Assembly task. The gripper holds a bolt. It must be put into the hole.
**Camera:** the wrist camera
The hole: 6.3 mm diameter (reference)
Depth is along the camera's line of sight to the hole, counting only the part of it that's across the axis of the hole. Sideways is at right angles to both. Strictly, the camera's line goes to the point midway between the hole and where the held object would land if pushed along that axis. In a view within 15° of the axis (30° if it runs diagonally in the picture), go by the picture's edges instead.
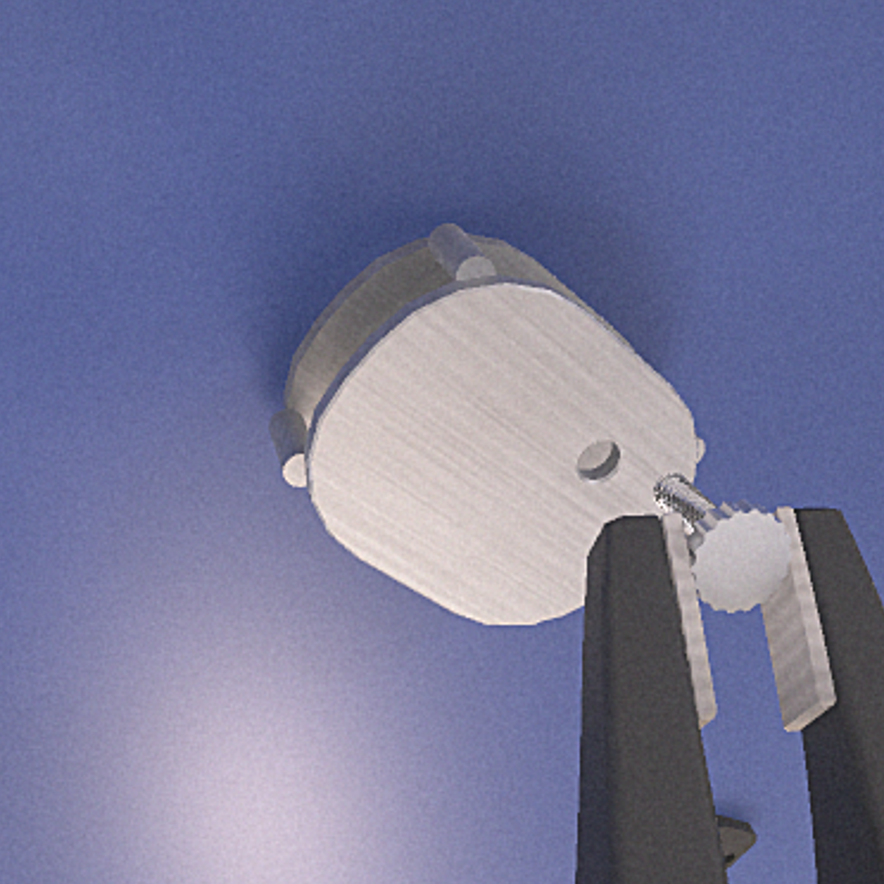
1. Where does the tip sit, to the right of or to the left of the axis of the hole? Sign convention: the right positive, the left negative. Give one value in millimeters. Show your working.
Tip at (670, 490), hole at (600, 461)
Gap along the axis ≈ 11.7 mm
Pushed straight in, it lands at (631, 443)
Its miss has a component of 35.4 px to the right
Scale that way ≈ 7.4 px/mm
Offset = 35.4 / 7.4 = 4.8 mm
Answer: 4.8

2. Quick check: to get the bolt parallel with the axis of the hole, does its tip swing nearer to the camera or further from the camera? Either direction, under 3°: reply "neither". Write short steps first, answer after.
If it were straight, the bolt would be seen about 45° from end-on
It's seen about 28° from end-on
Its back end leans 45 - 28 = 17° nearer to the camera, so its tip points further from the camera
Answer: nearer
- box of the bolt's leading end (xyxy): [652, 472, 687, 508]
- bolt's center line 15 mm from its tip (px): (712, 532)
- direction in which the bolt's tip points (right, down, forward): [0.00, -0.19, 0.98]
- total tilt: 18°
